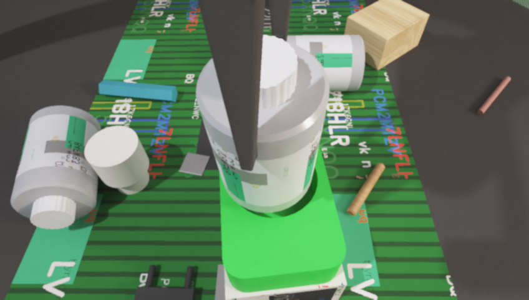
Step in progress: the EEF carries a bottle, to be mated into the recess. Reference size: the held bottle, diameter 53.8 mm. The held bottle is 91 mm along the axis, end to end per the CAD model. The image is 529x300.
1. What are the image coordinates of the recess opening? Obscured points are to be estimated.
(273, 177)
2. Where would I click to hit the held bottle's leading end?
(267, 170)
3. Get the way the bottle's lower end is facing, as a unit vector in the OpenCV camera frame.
[0.03, 0.50, 0.87]
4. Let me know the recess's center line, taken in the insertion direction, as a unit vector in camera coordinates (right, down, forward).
[0.02, 0.61, 0.80]
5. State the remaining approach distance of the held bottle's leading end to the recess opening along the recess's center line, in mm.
10 mm
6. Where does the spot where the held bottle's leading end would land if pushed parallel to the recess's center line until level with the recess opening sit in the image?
(267, 179)
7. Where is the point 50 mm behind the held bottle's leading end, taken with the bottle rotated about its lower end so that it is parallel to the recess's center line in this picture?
(265, 113)
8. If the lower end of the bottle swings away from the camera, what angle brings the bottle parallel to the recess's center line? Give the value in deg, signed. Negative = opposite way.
-7
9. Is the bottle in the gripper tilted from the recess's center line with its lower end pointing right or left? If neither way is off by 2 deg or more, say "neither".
neither
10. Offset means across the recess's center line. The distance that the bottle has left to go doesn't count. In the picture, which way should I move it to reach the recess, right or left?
right
